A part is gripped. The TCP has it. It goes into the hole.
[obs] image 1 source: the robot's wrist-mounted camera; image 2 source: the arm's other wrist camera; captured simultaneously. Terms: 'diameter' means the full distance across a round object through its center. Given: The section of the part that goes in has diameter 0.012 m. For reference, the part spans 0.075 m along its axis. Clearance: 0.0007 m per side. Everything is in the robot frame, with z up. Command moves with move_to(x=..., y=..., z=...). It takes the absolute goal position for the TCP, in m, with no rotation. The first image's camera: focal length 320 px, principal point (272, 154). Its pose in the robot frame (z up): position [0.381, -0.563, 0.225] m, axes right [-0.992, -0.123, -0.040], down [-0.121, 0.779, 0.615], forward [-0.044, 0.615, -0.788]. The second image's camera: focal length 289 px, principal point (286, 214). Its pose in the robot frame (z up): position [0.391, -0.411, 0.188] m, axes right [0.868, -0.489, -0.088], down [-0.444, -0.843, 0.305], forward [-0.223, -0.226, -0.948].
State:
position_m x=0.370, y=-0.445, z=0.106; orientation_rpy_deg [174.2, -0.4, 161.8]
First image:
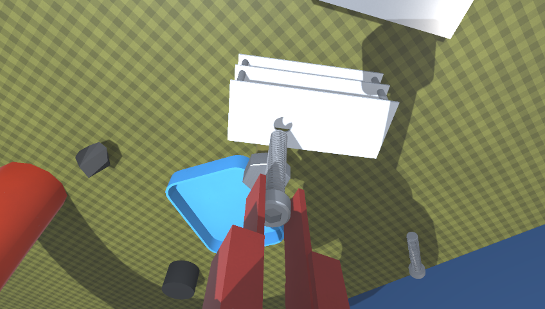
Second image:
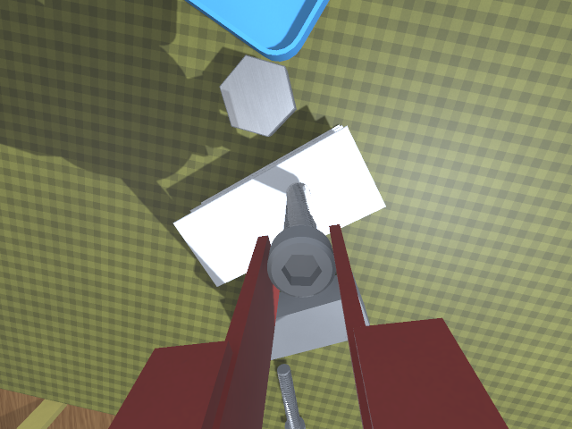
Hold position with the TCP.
move_to(x=0.370, y=-0.445, z=0.106)
